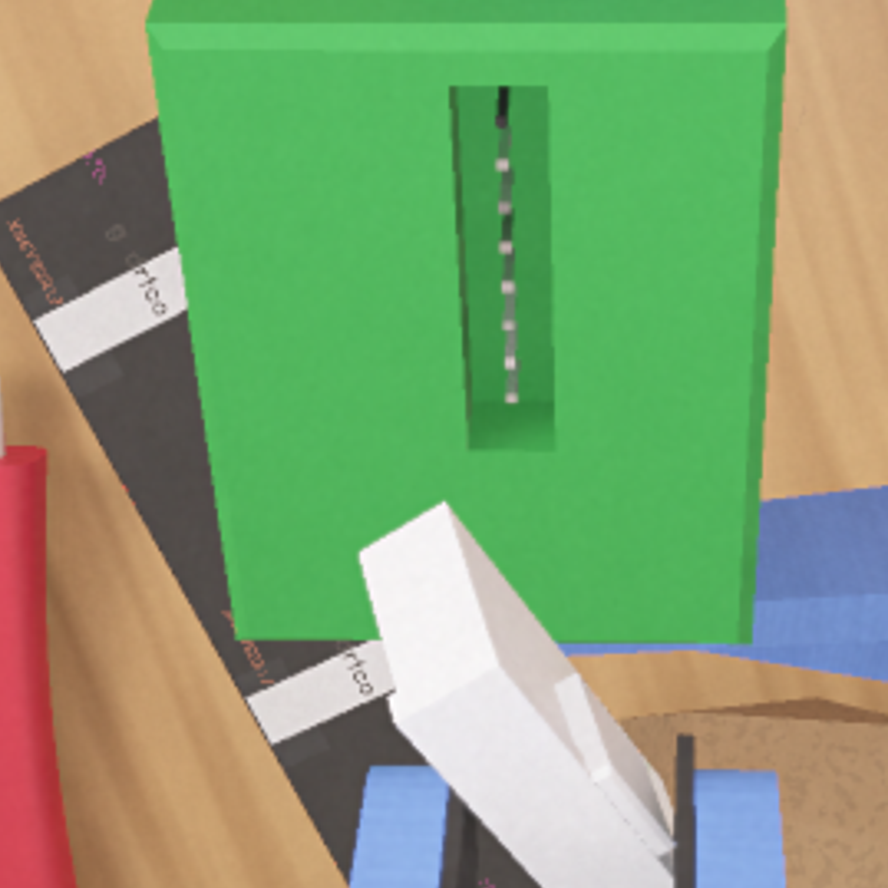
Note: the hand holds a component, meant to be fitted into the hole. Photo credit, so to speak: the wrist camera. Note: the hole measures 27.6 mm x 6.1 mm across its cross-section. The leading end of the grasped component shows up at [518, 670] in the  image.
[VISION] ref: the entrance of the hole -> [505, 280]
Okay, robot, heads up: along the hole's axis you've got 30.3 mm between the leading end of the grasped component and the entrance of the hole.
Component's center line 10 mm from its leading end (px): [558, 788]
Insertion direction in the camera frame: [0.03, -0.71, 0.71]
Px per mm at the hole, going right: 15.3
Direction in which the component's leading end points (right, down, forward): [-0.23, -0.68, 0.70]

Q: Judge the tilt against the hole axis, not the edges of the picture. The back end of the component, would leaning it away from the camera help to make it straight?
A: Yes

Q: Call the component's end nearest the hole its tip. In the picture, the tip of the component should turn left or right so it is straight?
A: right

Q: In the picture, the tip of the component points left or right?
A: left

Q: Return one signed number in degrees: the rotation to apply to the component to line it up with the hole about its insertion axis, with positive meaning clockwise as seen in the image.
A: 27

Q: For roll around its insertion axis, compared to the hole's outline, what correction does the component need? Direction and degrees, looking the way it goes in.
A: Clockwise 27°

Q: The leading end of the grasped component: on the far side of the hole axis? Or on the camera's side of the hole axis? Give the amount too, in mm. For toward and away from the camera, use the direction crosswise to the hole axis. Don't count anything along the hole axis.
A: 7 mm to the far side

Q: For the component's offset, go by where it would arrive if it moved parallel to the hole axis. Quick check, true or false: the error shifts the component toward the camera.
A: False
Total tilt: 15°
